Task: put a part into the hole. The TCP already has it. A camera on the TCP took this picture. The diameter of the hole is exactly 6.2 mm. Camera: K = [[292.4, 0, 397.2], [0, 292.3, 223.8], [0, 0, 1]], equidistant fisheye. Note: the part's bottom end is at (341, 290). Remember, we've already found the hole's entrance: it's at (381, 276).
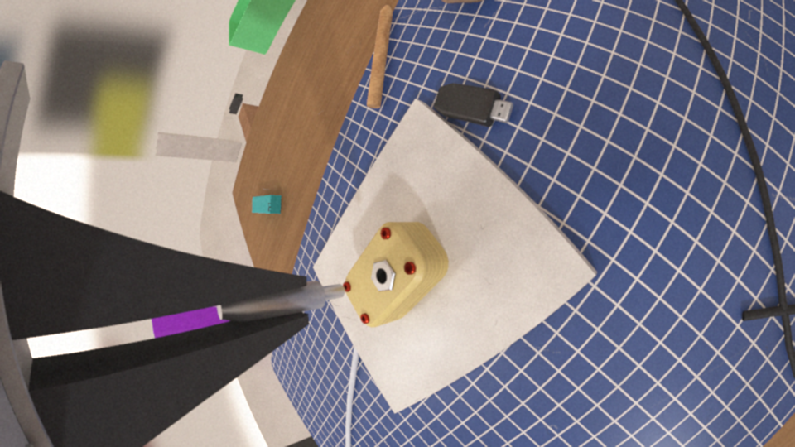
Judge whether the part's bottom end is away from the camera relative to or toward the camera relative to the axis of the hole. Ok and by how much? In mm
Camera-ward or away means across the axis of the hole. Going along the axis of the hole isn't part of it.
12 mm away
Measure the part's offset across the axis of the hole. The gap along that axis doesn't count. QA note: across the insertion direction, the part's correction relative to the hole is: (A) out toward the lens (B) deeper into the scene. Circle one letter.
A
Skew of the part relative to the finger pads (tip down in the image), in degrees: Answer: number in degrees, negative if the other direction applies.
0
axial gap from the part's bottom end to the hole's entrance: 11 mm
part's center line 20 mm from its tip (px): (296, 297)
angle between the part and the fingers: 16°
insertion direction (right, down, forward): [0.68, 0.00, 0.73]
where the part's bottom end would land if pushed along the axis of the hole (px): (362, 286)
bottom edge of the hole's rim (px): (383, 284)
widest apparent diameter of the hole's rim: 16 px
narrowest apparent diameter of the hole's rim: 11 px
